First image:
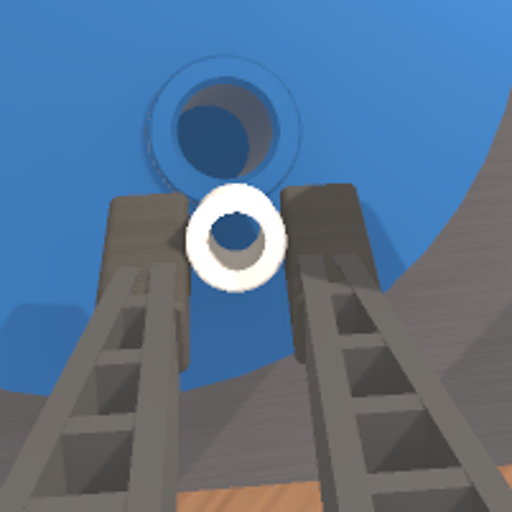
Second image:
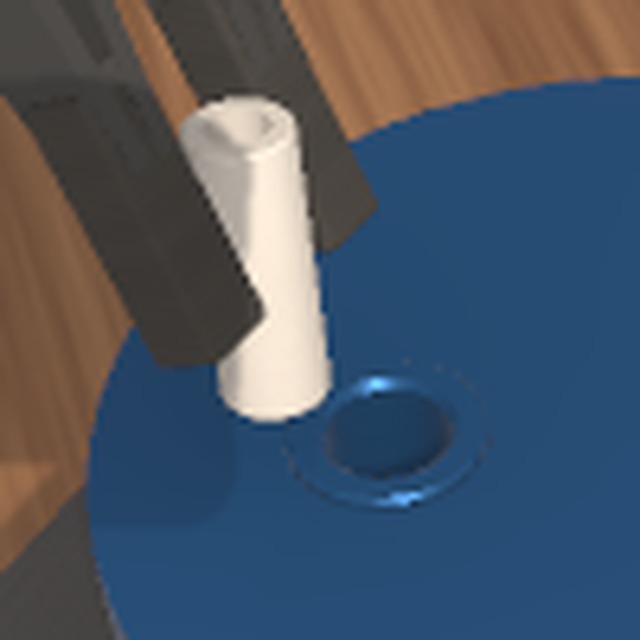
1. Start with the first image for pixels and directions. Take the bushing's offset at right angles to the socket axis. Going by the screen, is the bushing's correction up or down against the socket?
The correction is up on the screen.

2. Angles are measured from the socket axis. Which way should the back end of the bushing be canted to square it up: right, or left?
It should be canted right.

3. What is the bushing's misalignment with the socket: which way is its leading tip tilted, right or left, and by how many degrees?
Right, 6 degrees

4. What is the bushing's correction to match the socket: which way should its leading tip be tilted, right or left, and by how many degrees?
Left, 6 degrees

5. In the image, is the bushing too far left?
No

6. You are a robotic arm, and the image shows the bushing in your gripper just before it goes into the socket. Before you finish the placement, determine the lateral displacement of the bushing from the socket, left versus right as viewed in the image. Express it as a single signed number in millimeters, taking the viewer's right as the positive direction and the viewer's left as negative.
+1.3 mm

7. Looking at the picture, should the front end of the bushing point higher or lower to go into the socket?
lower
